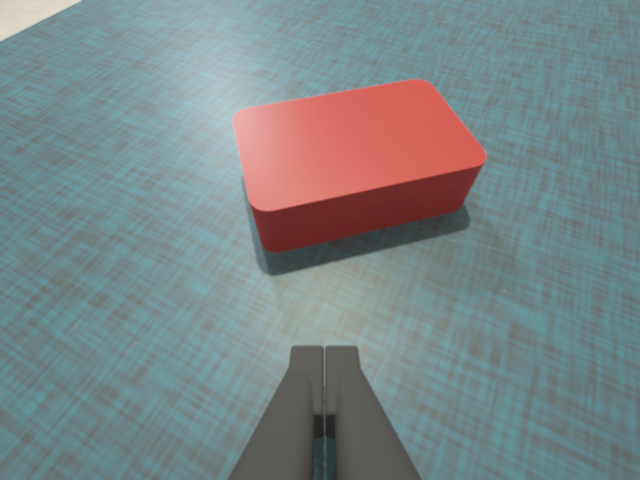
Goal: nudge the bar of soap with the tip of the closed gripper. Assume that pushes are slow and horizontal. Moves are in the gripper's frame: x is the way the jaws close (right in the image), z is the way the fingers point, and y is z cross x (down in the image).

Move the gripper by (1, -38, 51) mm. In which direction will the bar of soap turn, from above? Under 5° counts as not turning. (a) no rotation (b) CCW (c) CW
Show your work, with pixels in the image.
The push goes from (324, 356) to (326, 190).
In the image, it goes mostly up.
The center of mass is at (350, 159).
The push's line passes left of the center of mass.
Pushing up, left of the center of mass, turns it clockwise.
Answer: c

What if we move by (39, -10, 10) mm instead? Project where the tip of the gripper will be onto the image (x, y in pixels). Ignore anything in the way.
(454, 307)

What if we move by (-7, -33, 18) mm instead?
(302, 225)
